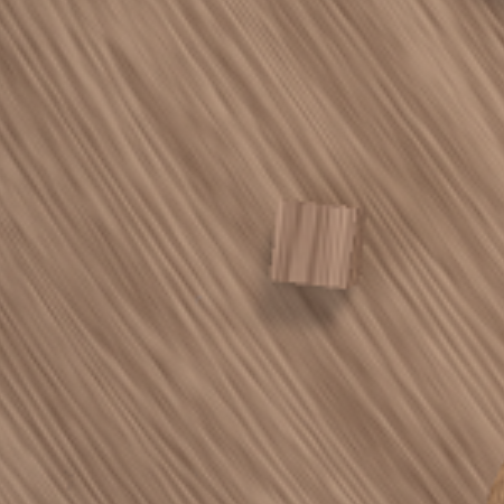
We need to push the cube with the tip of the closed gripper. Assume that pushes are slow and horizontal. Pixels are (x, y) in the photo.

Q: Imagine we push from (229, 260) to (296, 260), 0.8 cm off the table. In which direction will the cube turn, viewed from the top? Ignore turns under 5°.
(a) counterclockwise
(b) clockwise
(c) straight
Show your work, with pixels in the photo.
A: In the photo, it goes mostly right.
The center of mass is at (320, 242).
The push's line passes below the center of mass.
Pushing right, below the center of mass, turns it counterclockwise.
Answer: a
